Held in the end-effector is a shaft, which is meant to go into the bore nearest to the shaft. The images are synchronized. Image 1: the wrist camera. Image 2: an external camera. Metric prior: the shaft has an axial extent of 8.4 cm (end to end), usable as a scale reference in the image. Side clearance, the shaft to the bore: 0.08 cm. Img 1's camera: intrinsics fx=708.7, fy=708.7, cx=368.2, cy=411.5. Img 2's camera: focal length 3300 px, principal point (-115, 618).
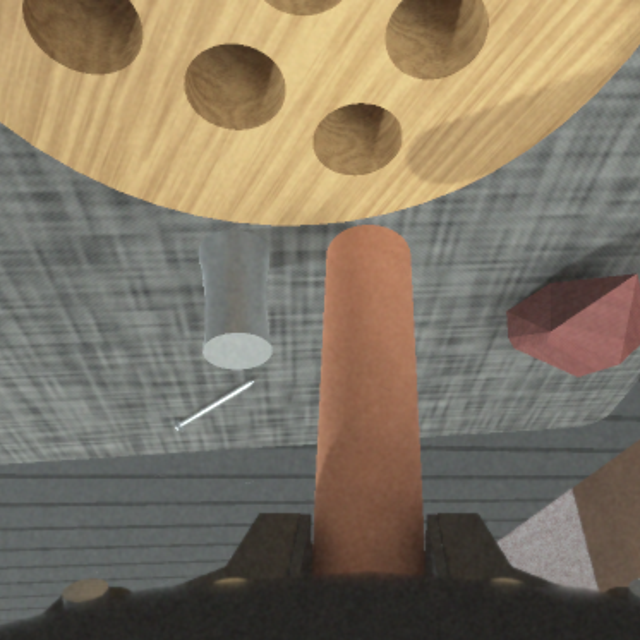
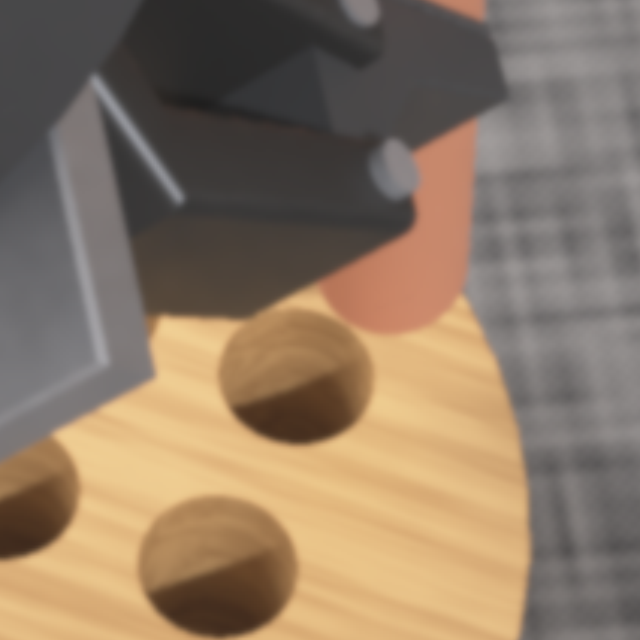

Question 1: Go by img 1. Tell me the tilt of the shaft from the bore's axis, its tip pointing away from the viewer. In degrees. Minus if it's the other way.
+8
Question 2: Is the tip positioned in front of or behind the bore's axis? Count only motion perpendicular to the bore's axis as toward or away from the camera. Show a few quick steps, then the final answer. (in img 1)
Img 1: tip at (368, 257), bore at (357, 141)
Img 2: tip at (391, 264), bore at (296, 376)
Let g be the gap along the axis, d the offset away from img 1's camera, and s the offset to the right in img 1
s ≈ -1.1 mm
In img 1 it looks 20.9 mm out along the axis: 0.68 g + 0.74 d = 20.9
In img 2 it looks 7.9 mm across the axis (right is positive): 0.89 d - 0.45 s = 7.9
Solving: g = 21.7 mm, d = 8.3 mm
Answer: behind
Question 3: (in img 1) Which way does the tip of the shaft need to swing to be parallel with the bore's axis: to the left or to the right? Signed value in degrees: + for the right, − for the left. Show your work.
Tip at (368, 257)
50 mm back along its center line: (368, 488)
If it were straight, that would be at (403, 504)
The difference has a component of 31.2 px to the left
At about 6.42 px/mm, that's 31.2 / 6.42 = 4.9 mm
Its rear end leans asin(4.9 / 50) = 6° that way, so its tip points to the right
Answer: -6
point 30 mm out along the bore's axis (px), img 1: (375, 263)
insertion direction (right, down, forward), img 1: [-0.11, -0.89, 0.45]
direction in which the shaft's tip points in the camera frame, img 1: [0.00, -0.82, 0.57]
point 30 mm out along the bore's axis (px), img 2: (320, 234)
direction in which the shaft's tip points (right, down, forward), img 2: [0.14, 0.30, 0.94]
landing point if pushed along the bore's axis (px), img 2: (369, 366)
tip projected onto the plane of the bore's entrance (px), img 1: (356, 173)
